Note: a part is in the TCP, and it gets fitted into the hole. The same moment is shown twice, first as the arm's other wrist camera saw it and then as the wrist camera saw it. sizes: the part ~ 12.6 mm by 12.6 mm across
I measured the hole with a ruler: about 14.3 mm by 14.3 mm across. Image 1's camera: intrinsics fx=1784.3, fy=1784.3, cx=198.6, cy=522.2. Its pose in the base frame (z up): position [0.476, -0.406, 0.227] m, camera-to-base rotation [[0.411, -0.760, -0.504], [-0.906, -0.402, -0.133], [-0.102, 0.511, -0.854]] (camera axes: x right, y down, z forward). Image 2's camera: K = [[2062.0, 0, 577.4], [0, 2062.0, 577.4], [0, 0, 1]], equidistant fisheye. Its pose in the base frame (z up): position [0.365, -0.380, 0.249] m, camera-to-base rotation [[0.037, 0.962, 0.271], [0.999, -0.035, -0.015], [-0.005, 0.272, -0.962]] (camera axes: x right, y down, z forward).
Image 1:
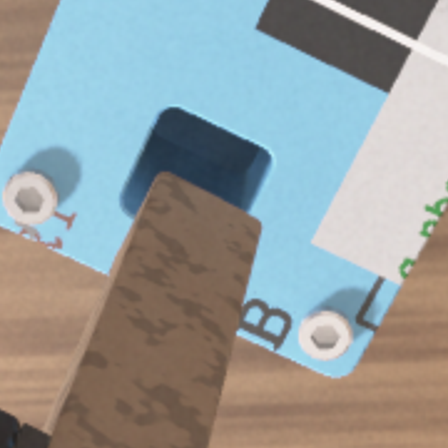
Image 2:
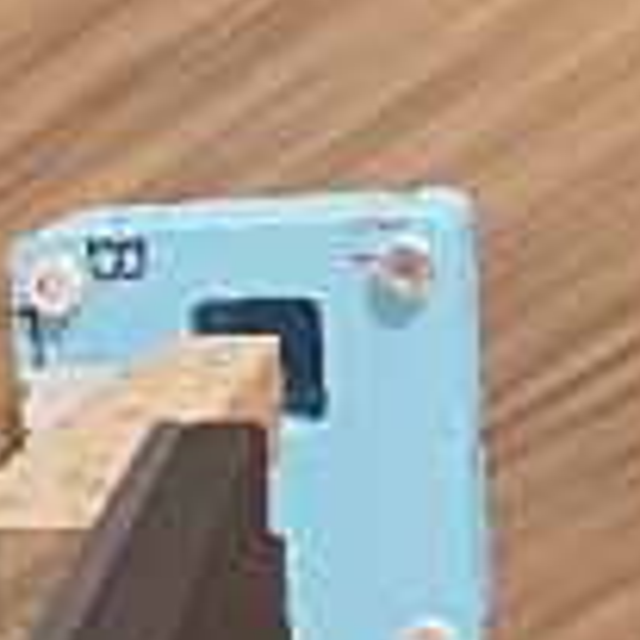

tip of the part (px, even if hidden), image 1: (188, 241)
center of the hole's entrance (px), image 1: (196, 182)
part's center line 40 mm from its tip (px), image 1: (131, 412)
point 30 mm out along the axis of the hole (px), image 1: (166, 284)
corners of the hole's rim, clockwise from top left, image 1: (165, 101), (278, 155), (226, 259), (116, 208)
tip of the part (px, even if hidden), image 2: (221, 396)
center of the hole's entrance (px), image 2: (257, 364)
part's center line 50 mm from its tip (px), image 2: (120, 509)
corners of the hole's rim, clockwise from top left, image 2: (188, 303), (318, 296), (326, 426), (198, 432)
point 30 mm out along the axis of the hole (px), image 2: (208, 419)
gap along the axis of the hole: 17.5 mm
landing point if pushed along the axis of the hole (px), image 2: (248, 366)
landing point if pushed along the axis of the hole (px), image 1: (204, 184)
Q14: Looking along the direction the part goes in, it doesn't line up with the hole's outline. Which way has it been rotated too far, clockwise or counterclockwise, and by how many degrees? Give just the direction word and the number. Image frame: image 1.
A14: clockwise 2
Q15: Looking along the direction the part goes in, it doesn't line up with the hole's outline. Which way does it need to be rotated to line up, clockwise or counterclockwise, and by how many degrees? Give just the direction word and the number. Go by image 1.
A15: counterclockwise 2
